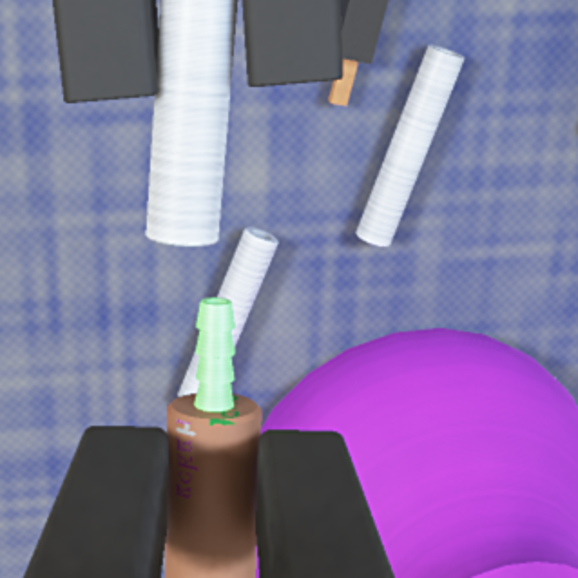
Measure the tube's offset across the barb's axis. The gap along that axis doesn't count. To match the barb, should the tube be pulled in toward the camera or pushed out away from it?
Pulled in
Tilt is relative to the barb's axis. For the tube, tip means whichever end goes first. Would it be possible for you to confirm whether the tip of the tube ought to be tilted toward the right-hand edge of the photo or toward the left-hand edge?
It ought to be tilted toward the right-hand edge.
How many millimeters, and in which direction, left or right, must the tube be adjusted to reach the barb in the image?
4.3 mm, right
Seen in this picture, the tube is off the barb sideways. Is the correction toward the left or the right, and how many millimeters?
Toward the right, 4.3 mm
